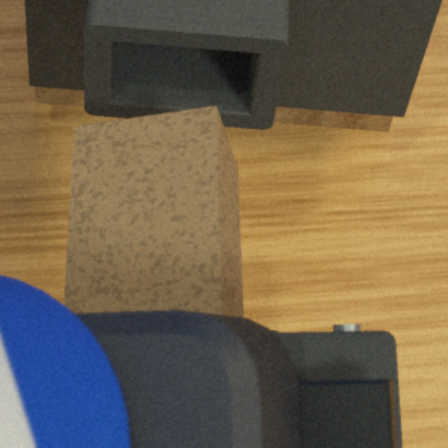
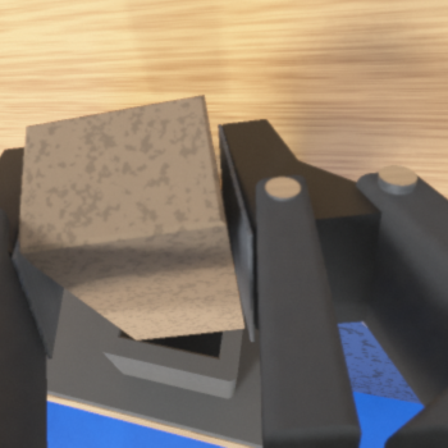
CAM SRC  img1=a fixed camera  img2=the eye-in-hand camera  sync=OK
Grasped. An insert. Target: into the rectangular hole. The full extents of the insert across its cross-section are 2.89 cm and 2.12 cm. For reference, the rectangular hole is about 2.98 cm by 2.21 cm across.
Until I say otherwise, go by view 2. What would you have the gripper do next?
Swing the insert's rear end 5° right and 3° to the far side, pivoting on its tip. Roll it 16° clockwise, as seen from its rear end. Move the insert 0.0037 m left and 0.0014 m to the far side. Then push it straight in.

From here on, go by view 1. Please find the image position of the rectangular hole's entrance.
[182, 79]

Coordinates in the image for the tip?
[157, 145]

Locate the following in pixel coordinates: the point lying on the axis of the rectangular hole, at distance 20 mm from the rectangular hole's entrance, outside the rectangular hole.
[175, 161]

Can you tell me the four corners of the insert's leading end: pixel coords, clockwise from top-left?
[77, 125], [213, 105], [234, 164], [104, 182]

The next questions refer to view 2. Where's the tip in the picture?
[185, 294]

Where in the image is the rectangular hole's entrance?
[175, 308]

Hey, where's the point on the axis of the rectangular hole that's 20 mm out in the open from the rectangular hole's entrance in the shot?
[170, 288]

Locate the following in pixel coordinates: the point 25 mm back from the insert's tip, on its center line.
[171, 269]

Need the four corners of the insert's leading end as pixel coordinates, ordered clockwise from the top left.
[134, 265], [229, 252], [241, 326], [138, 337]

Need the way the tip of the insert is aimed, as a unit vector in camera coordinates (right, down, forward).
[0.21, 0.50, 0.84]

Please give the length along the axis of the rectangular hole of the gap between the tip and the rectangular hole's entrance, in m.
0.0164

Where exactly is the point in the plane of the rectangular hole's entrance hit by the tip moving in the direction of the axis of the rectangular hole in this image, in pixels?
[188, 310]

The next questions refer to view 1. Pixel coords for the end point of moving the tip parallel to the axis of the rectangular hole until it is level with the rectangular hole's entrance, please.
[163, 78]

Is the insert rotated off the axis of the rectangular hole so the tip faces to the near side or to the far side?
far side
